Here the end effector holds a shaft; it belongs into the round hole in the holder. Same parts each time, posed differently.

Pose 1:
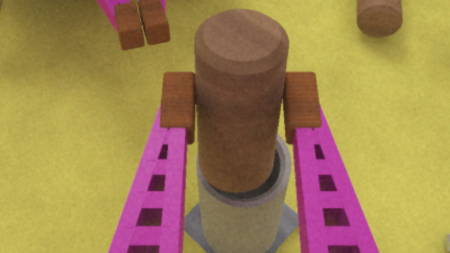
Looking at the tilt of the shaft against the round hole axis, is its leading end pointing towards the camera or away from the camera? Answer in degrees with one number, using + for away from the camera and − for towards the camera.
-8
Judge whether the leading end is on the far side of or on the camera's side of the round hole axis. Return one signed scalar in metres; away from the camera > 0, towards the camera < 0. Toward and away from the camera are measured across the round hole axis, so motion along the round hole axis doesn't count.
-0.0015
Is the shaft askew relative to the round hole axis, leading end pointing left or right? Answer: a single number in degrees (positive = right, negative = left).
0
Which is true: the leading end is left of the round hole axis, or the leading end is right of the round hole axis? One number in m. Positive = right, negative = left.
-0.0022
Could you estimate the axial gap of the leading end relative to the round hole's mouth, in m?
0.0014 m

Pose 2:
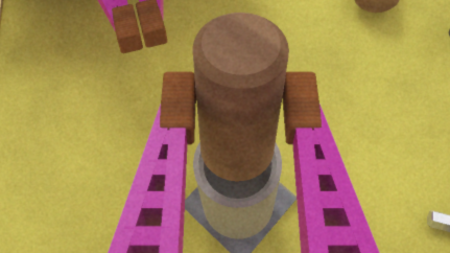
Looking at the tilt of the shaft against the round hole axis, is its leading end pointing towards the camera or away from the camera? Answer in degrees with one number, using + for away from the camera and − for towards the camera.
-8
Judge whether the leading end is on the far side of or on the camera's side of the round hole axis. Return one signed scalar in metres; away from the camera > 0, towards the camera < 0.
0.0000
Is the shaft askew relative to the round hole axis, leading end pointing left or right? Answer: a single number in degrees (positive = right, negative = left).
-2
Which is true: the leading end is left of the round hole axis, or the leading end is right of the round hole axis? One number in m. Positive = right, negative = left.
-0.0001
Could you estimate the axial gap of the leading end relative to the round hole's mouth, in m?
0.0117 m
